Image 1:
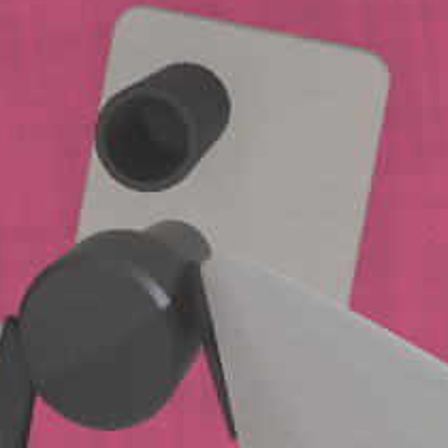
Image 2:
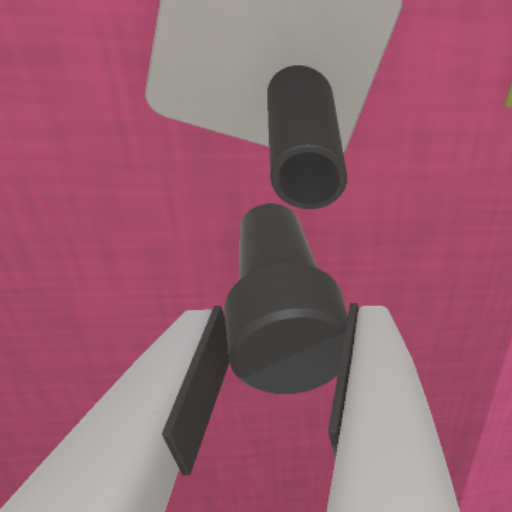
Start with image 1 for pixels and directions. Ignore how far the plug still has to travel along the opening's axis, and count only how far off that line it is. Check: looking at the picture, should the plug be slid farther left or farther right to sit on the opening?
Farther left
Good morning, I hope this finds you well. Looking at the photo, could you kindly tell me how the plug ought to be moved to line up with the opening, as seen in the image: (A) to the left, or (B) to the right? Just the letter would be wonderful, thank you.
A
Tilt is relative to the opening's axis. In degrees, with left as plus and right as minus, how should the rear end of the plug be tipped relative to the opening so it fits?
-5°
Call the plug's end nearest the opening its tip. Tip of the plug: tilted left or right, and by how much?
Right by 5°
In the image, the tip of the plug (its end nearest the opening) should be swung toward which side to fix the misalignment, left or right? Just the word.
left
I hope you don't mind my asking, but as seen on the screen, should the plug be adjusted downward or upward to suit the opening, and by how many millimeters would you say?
Upward, 11.7 mm
